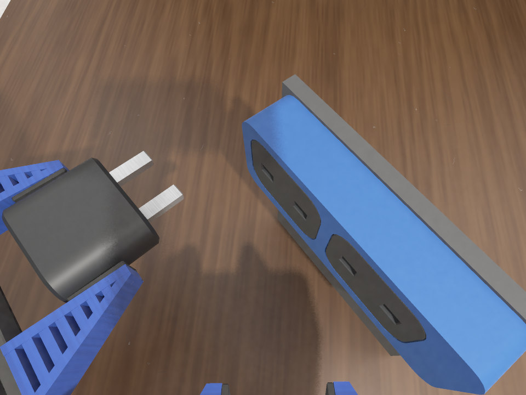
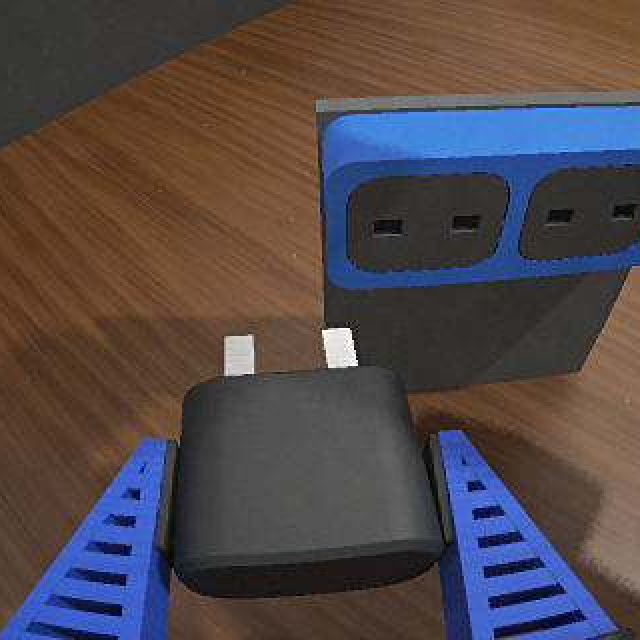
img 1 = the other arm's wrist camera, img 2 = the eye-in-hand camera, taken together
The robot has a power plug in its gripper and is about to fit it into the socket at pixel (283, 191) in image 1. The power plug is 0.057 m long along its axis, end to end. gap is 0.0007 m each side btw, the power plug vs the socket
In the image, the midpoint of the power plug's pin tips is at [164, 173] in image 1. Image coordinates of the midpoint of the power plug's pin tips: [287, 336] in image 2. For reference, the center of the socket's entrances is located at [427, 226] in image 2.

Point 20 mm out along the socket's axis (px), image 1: [244, 218]
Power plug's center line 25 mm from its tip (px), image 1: [113, 208]
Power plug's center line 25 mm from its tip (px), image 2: [296, 428]
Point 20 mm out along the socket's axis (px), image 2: [439, 280]
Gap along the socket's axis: 35.7 mm
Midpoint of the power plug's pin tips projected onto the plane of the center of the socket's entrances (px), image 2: [290, 230]
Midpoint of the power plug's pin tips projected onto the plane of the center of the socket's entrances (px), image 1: [232, 131]

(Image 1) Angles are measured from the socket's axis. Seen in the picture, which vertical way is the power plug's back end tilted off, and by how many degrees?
Down, 3°

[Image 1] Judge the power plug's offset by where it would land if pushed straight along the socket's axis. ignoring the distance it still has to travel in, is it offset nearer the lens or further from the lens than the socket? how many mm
further from the lens, 16.5 mm

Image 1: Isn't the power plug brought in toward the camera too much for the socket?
No

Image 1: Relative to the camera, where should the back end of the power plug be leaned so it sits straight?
Away from the camera

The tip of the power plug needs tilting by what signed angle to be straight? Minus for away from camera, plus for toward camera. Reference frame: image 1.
+7°

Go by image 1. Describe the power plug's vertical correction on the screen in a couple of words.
Move it down

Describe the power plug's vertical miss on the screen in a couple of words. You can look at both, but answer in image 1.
Too far up

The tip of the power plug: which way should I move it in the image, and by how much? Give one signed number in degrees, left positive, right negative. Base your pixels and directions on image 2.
-6°
